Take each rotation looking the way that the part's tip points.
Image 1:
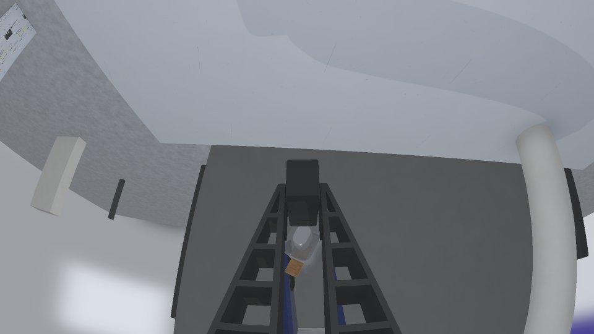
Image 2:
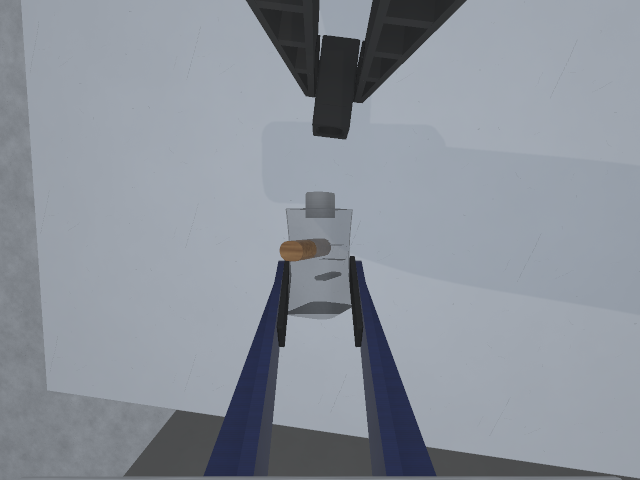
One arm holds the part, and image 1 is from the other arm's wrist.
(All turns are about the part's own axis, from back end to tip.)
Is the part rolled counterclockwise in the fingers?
Yes
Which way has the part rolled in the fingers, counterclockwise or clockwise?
Counterclockwise
